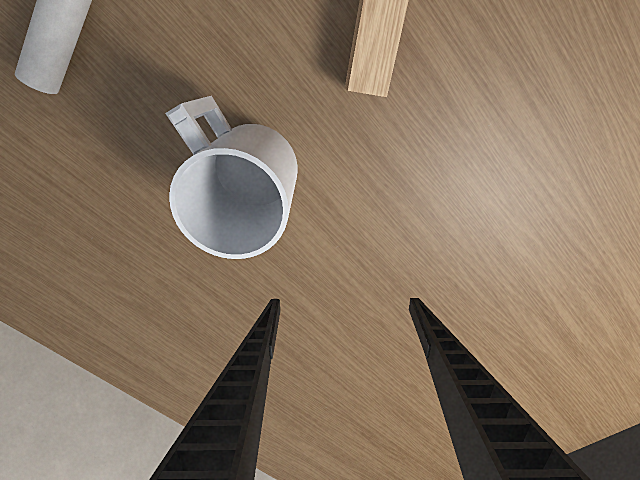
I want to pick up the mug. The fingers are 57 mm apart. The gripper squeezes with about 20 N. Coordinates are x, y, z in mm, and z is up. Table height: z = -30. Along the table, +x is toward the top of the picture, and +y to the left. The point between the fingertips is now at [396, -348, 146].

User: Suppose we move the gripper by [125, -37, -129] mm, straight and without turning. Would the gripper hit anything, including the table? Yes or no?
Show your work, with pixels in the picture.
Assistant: Path of the gripper's tip: [344, 304] to [397, 8]
Height above the table: 176 mm to 47 mm
Nothing is in the way.
Answer: No

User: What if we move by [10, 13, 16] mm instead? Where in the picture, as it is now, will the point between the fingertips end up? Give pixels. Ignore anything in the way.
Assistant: [314, 311]

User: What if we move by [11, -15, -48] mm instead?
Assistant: [367, 234]
